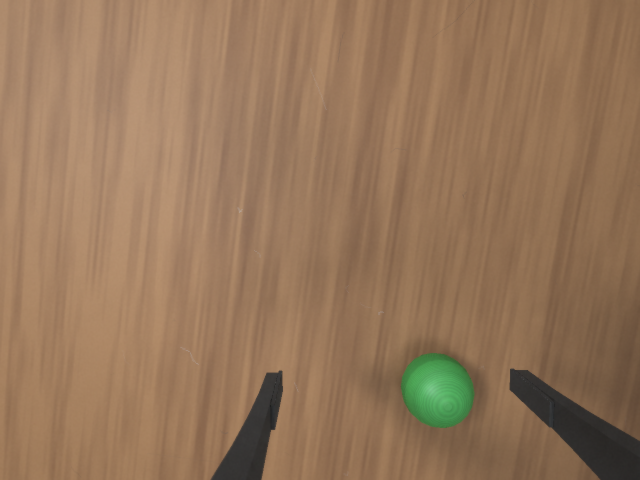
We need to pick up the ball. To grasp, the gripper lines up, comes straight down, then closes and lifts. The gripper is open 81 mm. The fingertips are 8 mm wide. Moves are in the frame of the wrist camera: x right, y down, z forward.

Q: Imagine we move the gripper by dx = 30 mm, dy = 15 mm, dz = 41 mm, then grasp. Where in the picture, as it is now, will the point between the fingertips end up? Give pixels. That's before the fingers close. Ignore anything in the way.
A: (442, 379)

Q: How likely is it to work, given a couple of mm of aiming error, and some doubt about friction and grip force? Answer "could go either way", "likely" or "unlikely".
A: could go either way
